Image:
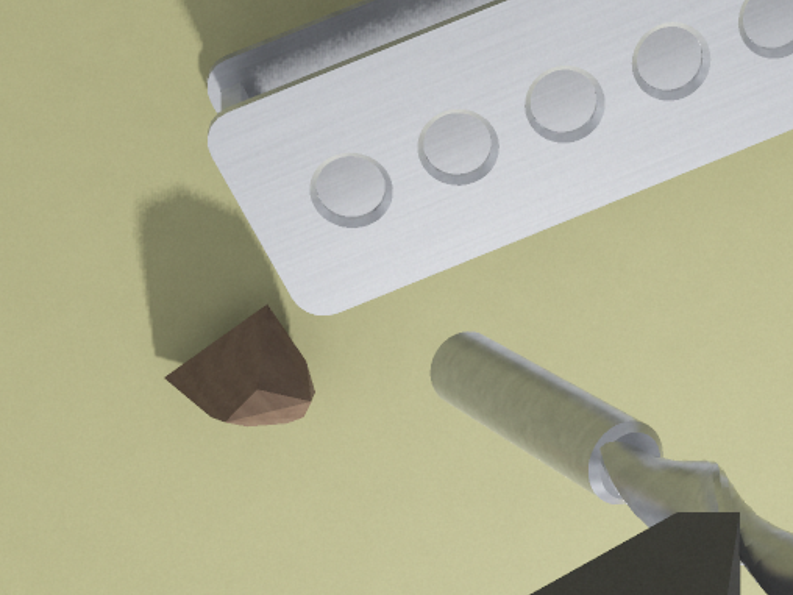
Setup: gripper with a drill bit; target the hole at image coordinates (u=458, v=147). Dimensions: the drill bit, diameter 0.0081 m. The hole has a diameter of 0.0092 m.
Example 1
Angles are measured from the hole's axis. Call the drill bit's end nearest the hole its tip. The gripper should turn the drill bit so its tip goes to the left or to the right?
So the tip goes to the right.
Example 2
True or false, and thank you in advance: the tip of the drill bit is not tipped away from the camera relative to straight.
False
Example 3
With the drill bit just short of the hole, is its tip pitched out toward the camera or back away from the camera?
Back away from the camera
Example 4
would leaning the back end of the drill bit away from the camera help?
yes
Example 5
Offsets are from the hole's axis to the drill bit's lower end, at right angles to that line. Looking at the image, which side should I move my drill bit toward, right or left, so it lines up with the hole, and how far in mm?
Right, 6.2 mm
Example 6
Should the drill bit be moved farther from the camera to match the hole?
Yes
